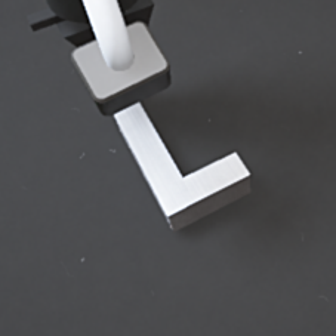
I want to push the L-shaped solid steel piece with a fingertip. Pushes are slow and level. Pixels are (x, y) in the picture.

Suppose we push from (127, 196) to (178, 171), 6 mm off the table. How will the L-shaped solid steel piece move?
It slides along with almost no turn.
